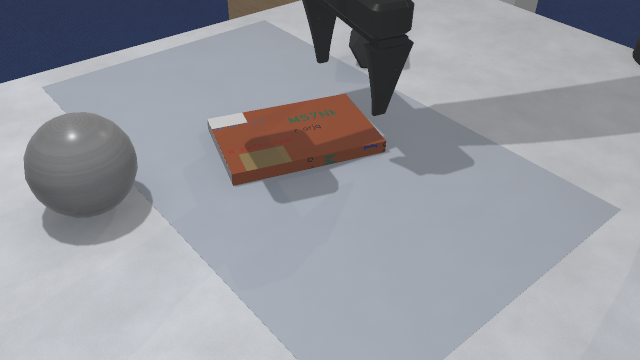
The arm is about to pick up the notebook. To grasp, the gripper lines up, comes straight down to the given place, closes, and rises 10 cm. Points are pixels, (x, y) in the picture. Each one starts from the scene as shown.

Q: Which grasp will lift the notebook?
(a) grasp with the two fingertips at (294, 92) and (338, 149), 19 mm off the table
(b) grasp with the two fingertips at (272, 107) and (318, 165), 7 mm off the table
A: (b)
